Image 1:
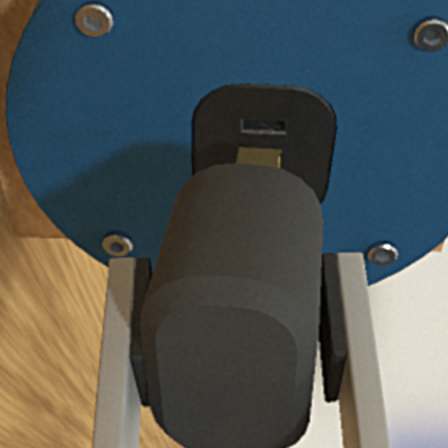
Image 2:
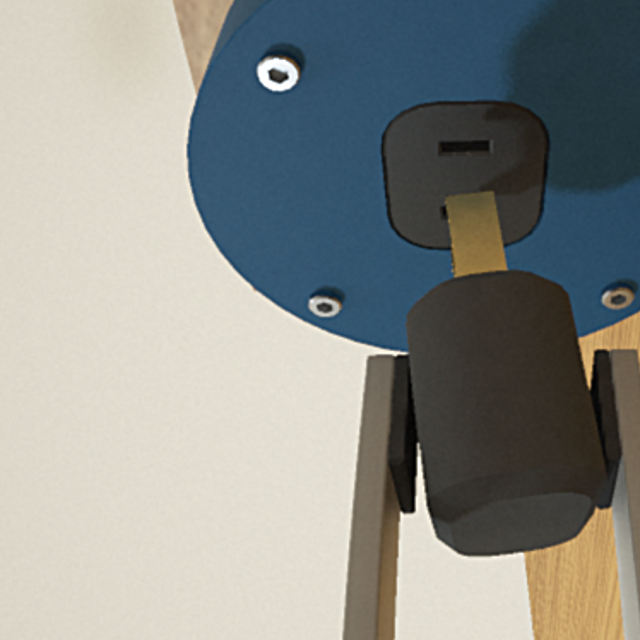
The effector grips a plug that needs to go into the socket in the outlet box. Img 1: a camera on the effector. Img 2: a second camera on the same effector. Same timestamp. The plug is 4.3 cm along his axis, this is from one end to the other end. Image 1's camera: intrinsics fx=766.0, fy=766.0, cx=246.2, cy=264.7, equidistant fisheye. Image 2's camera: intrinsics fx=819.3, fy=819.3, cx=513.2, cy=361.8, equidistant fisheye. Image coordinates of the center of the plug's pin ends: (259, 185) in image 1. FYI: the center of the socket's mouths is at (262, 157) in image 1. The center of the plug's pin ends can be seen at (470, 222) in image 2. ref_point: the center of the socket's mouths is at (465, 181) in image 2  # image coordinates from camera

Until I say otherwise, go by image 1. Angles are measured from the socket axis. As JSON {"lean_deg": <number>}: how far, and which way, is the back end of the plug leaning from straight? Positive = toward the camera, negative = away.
{"lean_deg": 9}
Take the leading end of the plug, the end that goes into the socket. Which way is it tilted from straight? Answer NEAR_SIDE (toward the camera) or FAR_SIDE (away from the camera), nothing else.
FAR_SIDE
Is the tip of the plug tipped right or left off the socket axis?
Right
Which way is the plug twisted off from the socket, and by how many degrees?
Counterclockwise, 3°
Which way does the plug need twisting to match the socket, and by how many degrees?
Clockwise, 3°
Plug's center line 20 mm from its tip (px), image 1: (246, 264)
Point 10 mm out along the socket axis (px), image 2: (467, 230)
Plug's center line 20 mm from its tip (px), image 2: (490, 350)
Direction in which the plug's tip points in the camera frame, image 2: [-0.15, -0.89, 0.43]
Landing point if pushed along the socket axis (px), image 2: (468, 184)
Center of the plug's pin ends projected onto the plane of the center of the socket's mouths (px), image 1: (259, 154)
